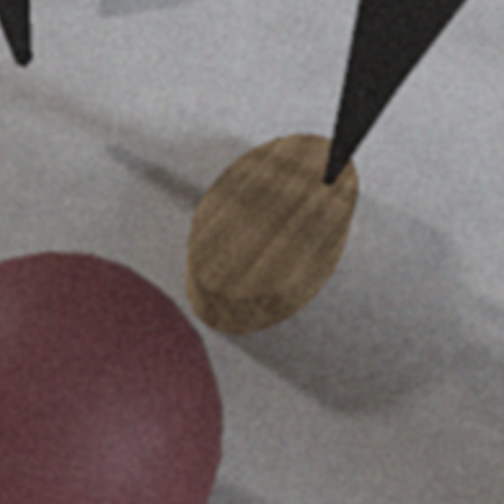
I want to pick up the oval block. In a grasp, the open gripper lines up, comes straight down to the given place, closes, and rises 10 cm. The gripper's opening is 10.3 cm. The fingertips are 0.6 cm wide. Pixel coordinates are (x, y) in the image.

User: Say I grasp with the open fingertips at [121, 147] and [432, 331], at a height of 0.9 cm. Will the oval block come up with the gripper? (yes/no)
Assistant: yes
